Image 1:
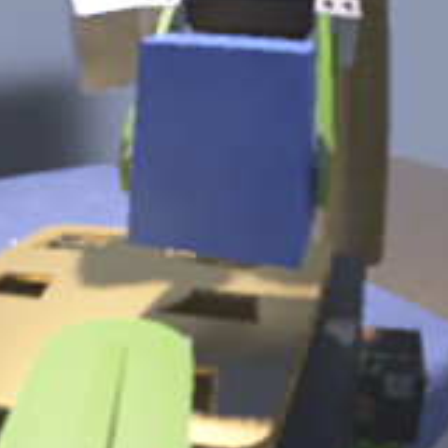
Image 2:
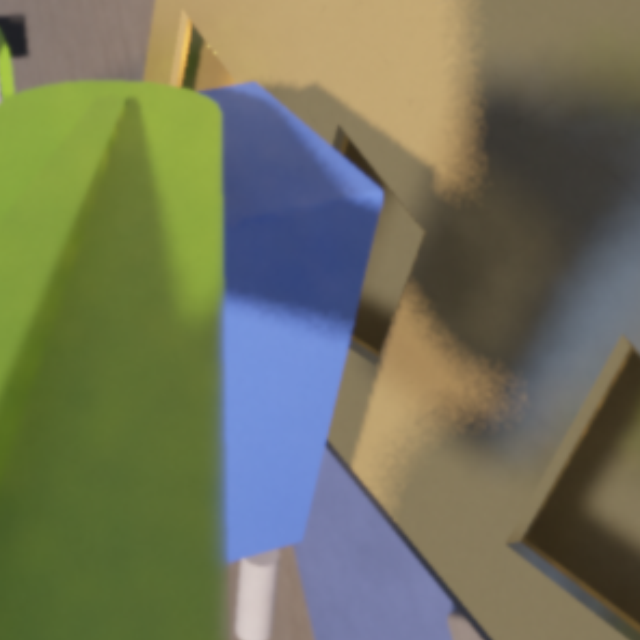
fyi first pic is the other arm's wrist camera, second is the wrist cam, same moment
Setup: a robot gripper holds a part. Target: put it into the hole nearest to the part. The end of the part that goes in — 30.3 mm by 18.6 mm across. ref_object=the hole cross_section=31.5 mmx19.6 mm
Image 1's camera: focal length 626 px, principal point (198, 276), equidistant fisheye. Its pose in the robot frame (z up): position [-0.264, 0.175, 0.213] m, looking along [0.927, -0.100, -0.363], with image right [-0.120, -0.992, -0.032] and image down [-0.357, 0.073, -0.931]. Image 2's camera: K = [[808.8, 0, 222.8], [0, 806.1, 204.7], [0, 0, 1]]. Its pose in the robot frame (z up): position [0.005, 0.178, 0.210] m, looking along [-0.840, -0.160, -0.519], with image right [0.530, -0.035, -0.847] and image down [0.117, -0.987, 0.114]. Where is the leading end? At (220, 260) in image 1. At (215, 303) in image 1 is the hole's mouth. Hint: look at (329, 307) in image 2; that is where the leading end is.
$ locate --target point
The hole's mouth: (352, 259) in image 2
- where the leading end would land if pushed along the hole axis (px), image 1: (221, 292)
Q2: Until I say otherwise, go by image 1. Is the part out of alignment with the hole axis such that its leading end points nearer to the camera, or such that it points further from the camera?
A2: further
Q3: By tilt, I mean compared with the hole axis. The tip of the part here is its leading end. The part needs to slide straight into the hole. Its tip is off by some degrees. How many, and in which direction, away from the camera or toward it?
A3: 6 degrees, away from the camera.
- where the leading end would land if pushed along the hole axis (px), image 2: (392, 292)
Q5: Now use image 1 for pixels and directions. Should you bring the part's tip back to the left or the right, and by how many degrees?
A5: The right, 4°
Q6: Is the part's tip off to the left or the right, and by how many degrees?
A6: The left, 4°
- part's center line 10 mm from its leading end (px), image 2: (262, 322)
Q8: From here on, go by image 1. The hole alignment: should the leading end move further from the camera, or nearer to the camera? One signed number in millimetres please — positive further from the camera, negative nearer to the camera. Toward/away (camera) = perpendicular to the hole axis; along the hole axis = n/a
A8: -9
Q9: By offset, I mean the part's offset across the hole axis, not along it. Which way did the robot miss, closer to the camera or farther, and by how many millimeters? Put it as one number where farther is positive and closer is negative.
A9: +9 mm
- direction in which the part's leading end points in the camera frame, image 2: [0.90, -0.15, 0.41]
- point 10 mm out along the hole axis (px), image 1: (214, 274)
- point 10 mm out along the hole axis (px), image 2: (297, 270)
